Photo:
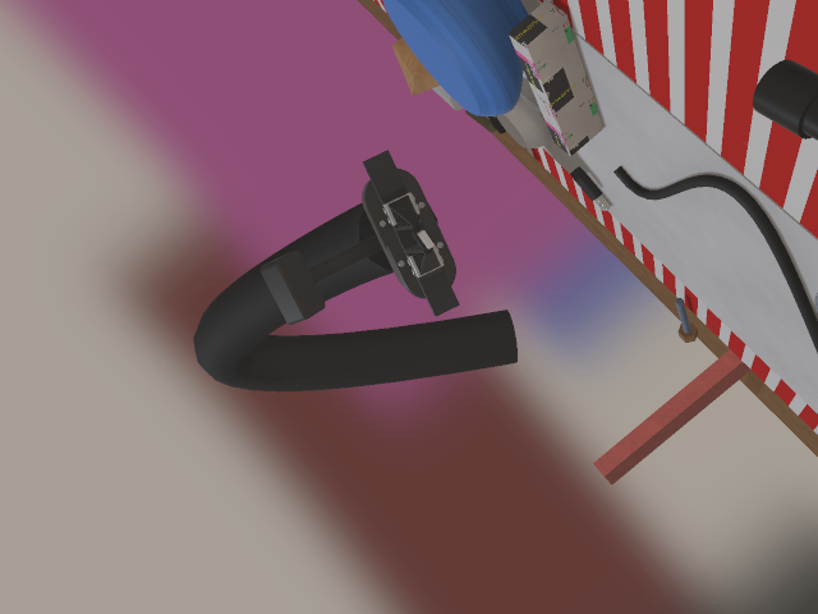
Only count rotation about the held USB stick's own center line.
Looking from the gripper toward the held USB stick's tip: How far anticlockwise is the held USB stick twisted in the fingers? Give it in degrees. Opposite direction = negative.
-10
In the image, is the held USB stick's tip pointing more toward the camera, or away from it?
toward
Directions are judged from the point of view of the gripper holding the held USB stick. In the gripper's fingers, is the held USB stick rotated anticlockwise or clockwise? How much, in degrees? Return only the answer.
clockwise, 10°
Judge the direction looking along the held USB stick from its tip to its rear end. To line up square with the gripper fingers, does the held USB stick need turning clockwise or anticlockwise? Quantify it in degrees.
clockwise, 10°
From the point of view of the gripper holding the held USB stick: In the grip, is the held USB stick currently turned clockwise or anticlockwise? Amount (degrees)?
clockwise, 10°
